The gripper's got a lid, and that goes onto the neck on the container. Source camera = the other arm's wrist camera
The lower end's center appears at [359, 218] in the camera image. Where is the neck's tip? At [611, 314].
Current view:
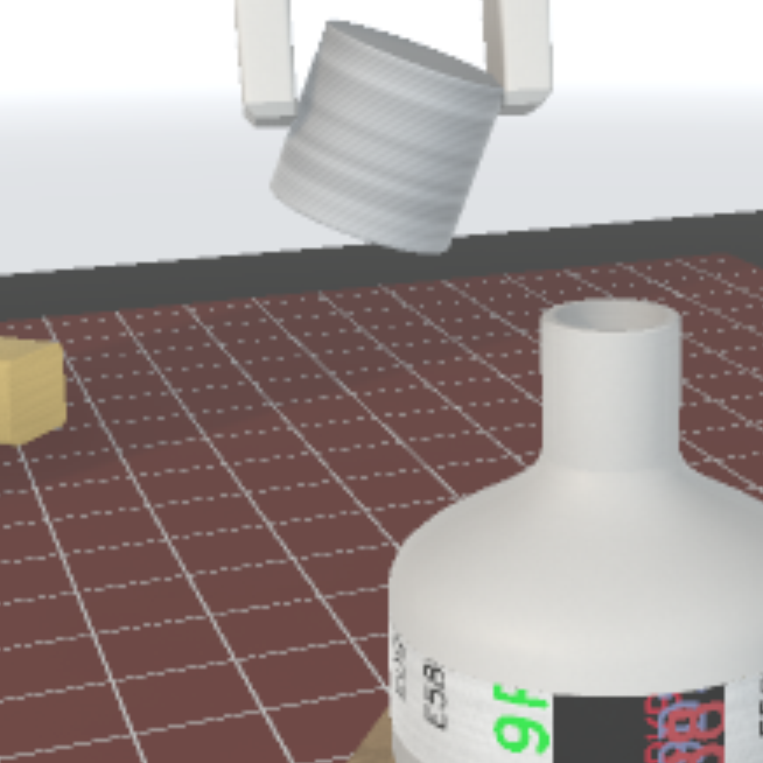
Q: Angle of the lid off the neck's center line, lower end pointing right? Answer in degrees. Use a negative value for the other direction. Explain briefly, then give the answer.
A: Lower end at [359, 218]
10 mm back along its center line: [389, 134]
If it were straight, that would be at [356, 129]
The difference has a component of 32.0 px right
At about 9.13 px/mm, that's 32.0 / 9.13 = 3.5 mm
Its back end leans asin(3.5 / 10) = 20° that way, so its lower end points left
Final answer: -20
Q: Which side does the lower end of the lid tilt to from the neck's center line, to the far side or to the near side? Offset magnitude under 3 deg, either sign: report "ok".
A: ok
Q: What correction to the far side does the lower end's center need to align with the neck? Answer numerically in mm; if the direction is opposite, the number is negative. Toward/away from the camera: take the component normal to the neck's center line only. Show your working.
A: Lower end at [359, 218], neck at [611, 314]
Gap along the axis ≈ 8.7 mm
Pushed straight on, it lands at [361, 294]
Its miss has a component of 24.0 px to the far side
Scale that way ≈ 2.2 px/mm
Offset = 24.0 / 2.2 = 10.9 mm
Final answer: -10.9
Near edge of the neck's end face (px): [616, 332]
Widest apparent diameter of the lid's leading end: 189 px
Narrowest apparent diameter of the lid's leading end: 38 px
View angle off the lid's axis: 78 deg
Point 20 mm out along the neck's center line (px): [611, 131]
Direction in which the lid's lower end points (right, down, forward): [-0.35, 0.92, 0.16]
